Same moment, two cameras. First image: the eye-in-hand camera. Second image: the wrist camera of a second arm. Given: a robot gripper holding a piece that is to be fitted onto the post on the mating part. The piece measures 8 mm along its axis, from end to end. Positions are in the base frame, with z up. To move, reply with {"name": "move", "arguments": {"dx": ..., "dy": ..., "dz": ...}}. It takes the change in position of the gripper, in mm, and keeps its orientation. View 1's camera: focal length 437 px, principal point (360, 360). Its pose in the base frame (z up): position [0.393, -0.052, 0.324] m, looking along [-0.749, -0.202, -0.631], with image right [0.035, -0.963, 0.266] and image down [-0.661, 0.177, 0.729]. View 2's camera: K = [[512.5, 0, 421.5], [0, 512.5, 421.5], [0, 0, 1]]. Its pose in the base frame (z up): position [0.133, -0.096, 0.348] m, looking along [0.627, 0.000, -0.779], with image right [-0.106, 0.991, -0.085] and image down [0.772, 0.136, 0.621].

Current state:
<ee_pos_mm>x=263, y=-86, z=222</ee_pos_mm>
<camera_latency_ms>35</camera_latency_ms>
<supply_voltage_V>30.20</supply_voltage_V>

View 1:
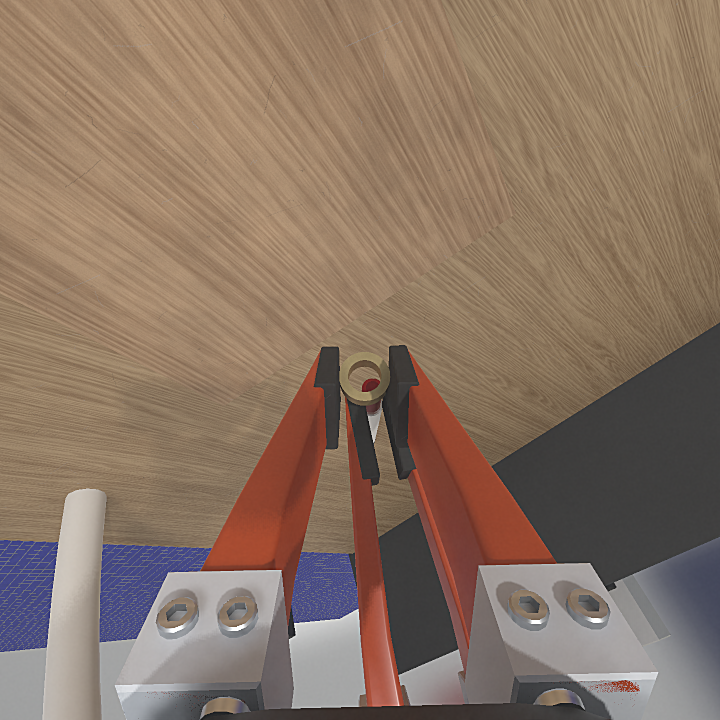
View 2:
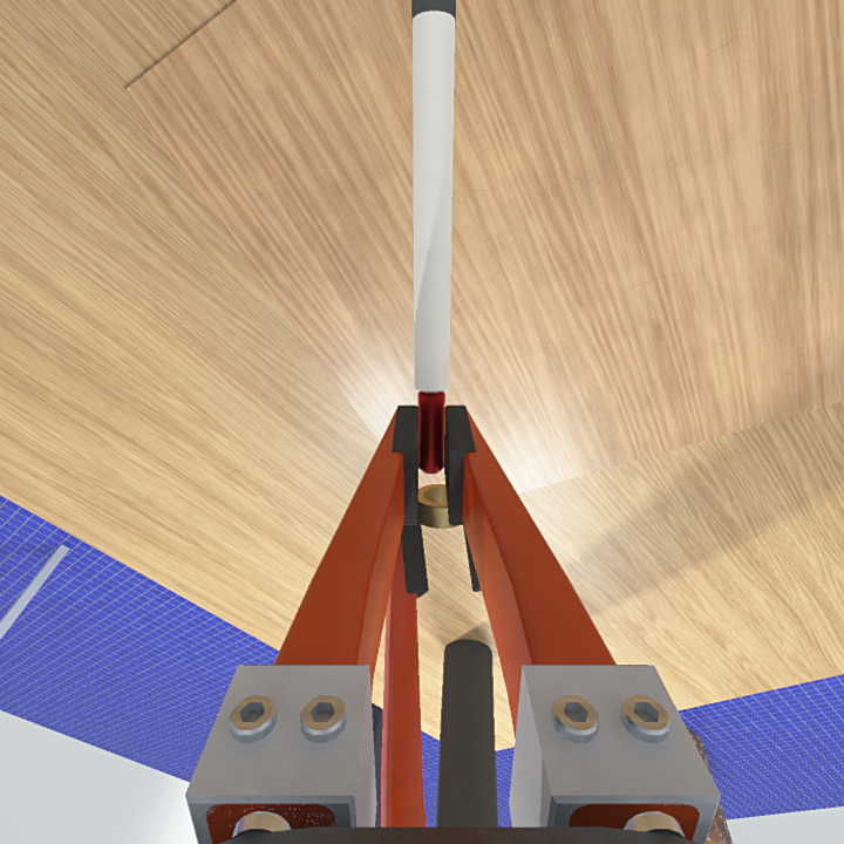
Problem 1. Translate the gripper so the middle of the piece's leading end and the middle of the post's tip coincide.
{"name": "move", "arguments": {"dx": -8, "dy": -5, "dz": -3}}
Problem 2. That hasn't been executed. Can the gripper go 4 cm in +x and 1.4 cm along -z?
{"name": "move", "arguments": {"dx": 40, "dy": 0, "dz": -14}}
